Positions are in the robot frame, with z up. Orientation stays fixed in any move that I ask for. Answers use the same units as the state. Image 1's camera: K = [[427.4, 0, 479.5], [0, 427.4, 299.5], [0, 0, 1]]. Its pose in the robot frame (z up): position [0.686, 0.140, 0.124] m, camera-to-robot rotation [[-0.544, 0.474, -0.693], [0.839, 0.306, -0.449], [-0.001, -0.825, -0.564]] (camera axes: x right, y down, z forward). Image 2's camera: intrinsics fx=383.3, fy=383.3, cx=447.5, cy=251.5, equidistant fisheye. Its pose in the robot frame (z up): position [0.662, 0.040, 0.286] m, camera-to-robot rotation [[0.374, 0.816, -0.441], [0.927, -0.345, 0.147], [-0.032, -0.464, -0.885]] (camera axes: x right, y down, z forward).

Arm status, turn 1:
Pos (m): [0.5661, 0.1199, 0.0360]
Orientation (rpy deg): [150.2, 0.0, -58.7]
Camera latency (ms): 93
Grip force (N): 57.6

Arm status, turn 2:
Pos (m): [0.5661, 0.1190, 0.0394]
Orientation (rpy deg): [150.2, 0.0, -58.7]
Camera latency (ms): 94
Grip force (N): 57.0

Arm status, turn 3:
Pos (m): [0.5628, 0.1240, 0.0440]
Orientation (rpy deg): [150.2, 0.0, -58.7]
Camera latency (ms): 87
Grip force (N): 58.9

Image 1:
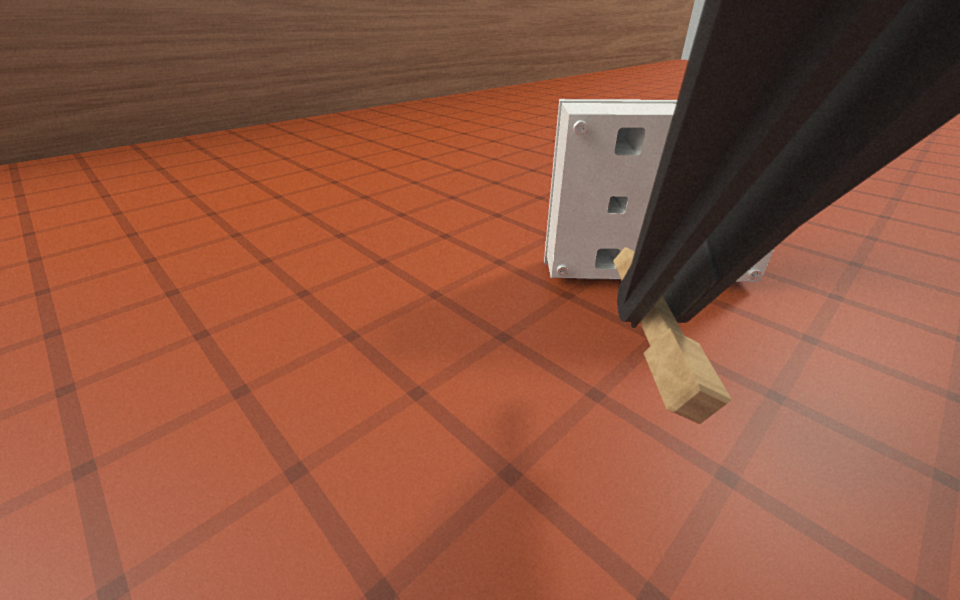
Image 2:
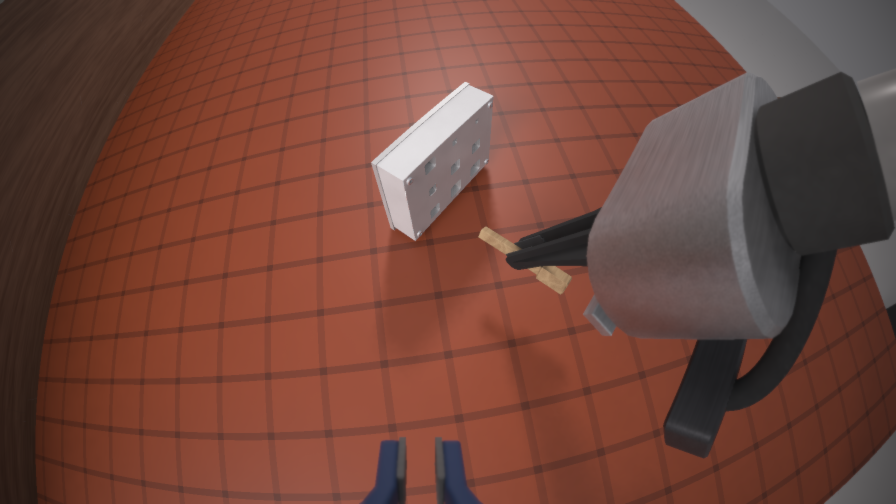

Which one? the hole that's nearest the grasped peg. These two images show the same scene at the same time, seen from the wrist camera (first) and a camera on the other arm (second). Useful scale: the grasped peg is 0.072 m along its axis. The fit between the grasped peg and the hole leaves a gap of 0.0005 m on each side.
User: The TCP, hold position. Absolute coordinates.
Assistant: [0.5628, 0.1240, 0.0440]
